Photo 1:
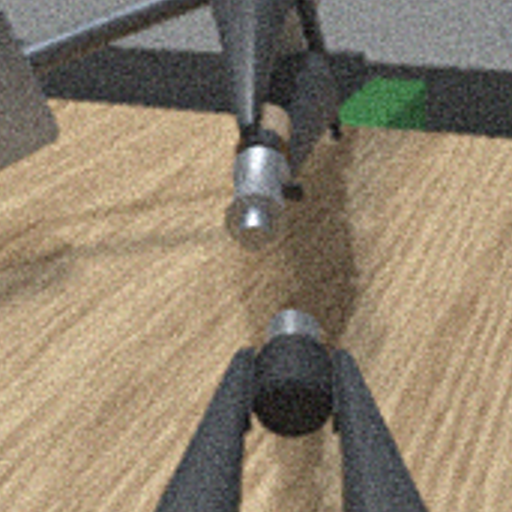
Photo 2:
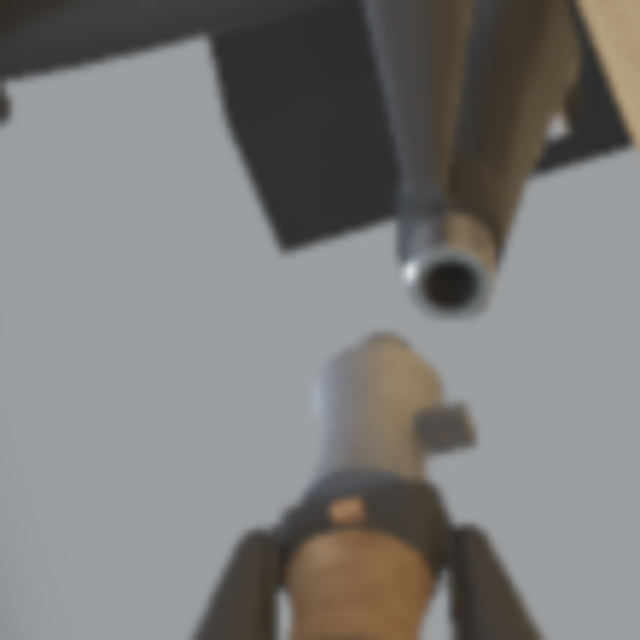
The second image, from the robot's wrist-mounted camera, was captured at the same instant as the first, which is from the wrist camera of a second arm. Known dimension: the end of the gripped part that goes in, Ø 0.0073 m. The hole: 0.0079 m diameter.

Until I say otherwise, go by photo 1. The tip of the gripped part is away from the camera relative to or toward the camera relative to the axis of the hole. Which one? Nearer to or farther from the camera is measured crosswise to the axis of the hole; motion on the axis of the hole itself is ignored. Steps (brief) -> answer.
Photo 1: leading end at [253, 239], hole at [293, 332]
Photo 2: leading end at [383, 356], hole at [450, 285]
Let g be the gap along the axis, d the offset away from photo 1's camera, and s the offset to the right in photo 1
s ≈ -9.3 mm
In photo 1 it looks 20.6 mm out along the axis: 0.6 g - 0.8 d - 0.03 s = 20.6
In photo 2 it looks -7.7 mm across the axis (right is positive): 0.95 d + 0.31 s = -7.7
Solving: g = 27.1 mm, d = -5.1 mm
So: Toward

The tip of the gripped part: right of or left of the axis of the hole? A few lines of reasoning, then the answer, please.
Leading end at [253, 239], hole at [293, 332]
Gap along the axis ≈ 27.2 mm
Pushed straight in, it lands at [247, 310]
Its miss has a component of 46.4 px left
Scale that way ≈ 4.98 px/mm
Offset = 46.4 / 4.98 = 9.3 mm
So: Left

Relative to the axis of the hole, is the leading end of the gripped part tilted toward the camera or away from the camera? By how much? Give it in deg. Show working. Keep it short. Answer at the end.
Leading end at [253, 239]
50 mm back along its center line: [265, 134]
If it were straight, that would be at [261, 141]
The difference has a component of 7.5 px toward the camera
At about 3.46 px/mm, that's 7.5 / 3.46 = 2.2 mm
Its back end leans asin(2.2 / 50) = 3° that way, so its leading end points away from the camera
So: 3 degrees away

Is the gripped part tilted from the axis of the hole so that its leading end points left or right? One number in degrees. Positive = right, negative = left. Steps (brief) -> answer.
Leading end at [253, 239]
50 mm back along its center line: [265, 134]
If it were straight, that would be at [261, 141]
The difference has a component of 3.6 px right
At about 3.76 px/mm, that's 3.6 / 3.76 = 1.0 mm
Its back end leans asin(1.0 / 50) = 1° that way, so its leading end points left
So: -1
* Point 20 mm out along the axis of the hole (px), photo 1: [293, 277]
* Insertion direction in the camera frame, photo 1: [-0.02, 0.56, -0.83]
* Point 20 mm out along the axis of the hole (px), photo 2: [451, 372]
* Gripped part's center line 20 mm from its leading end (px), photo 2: [372, 465]
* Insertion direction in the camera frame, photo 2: [0.04, -0.58, 0.82]
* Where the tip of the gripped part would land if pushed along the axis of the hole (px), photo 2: [389, 236]

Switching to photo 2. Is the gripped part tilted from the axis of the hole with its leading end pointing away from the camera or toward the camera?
Toward

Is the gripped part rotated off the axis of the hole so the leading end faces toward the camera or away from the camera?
Toward
